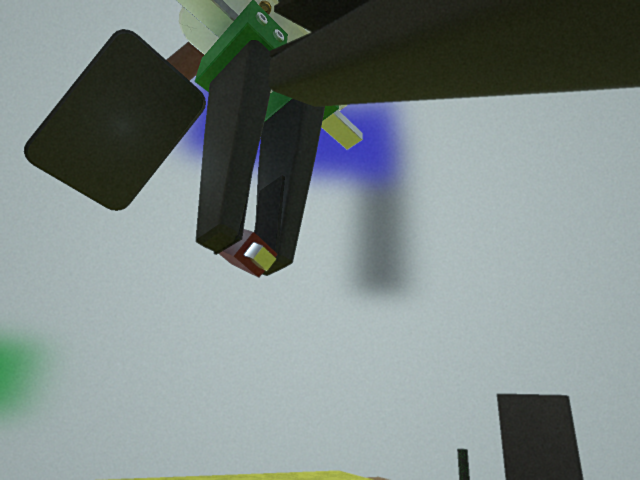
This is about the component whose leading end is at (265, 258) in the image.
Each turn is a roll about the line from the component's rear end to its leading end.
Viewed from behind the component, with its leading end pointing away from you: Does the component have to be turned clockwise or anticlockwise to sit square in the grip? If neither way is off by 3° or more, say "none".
Clockwise
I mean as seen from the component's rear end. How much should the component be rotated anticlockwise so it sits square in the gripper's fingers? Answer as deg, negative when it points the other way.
-13
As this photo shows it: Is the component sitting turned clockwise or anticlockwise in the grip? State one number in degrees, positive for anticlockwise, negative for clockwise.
-13
